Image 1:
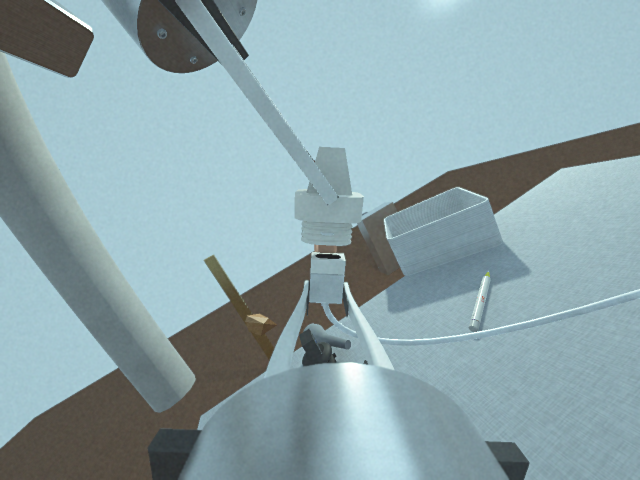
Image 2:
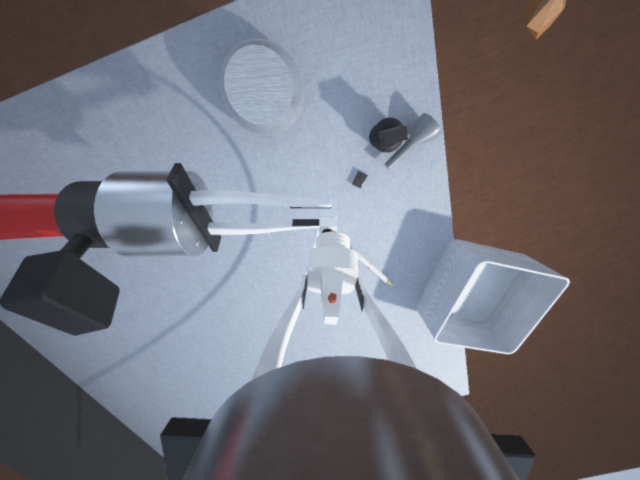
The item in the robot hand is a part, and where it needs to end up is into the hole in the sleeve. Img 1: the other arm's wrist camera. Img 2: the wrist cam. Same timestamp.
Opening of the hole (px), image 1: x=328, y=256
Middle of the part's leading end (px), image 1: x=325, y=251
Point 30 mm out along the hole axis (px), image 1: x=330, y=218
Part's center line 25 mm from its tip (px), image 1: x=327, y=220
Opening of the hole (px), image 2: x=327, y=235
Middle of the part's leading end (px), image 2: x=332, y=236
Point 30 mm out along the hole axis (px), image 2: x=326, y=263
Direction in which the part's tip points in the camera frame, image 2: [0.04, -0.82, 0.58]
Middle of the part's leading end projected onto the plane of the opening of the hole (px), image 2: x=332, y=234
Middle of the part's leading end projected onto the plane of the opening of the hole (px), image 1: x=325, y=254
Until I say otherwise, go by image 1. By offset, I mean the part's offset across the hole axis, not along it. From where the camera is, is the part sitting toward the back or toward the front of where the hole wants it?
back
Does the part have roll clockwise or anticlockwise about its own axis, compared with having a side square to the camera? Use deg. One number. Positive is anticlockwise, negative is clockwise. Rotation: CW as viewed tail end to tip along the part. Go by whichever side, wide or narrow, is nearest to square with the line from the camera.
2
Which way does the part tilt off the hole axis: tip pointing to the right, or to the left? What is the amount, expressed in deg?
0°
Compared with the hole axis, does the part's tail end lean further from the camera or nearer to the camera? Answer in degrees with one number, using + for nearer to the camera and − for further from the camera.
0
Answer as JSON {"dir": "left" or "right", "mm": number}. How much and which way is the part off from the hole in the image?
{"dir": "left", "mm": 2.4}
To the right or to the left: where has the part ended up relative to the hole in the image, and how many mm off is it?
To the left, 2.4 mm
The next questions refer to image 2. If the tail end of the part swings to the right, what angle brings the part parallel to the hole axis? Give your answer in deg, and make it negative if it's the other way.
0
